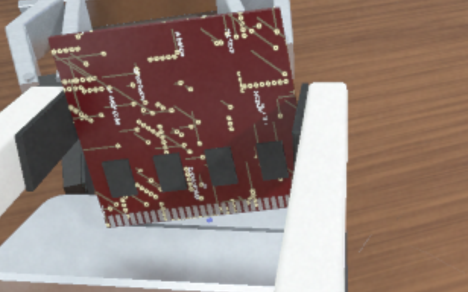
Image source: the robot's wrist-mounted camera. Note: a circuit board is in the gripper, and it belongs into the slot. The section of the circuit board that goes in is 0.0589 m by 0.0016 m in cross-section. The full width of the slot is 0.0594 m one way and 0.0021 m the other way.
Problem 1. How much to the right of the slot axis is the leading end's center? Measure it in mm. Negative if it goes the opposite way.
+1.6

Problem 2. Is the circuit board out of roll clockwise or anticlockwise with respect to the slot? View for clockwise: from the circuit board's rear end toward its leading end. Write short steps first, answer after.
Across its leading end, its midline runs from (111,226) to (311,204)
Matched to the slot, that would run from (114,221) to (310,209)
So it's rolled about 6° anticlockwise
Answer: anticlockwise

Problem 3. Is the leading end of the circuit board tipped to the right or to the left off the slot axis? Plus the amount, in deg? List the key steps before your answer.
Leading end at (210,215)
50 mm back along its center line: (169,46)
If it were straight, that would be at (192,44)
The difference has a component of 23.3 px to the left
At about 4.07 px/mm, that's 23.3 / 4.07 = 5.7 mm
Its rear end leans asin(5.7 / 50) = 7° that way, so its leading end points to the right
Answer: right, 7°

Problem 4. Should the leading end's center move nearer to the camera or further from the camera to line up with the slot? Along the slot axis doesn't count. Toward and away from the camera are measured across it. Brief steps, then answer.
Leading end at (210,215), slot at (205,227)
Gap along the axis ≈ 9.9 mm
Pushed straight in, it lands at (213,245)
Its miss has a component of 18.7 px nearer to the camera
Scale that way ≈ 1.88 px/mm
Offset = 18.7 / 1.88 = 9.9 mm
Answer: further

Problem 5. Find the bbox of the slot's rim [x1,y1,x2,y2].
[110, 221, 303, 233]

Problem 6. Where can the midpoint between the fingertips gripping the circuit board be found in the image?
(190,109)

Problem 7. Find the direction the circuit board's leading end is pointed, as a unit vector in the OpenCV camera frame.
[0.13, 0.92, 0.37]
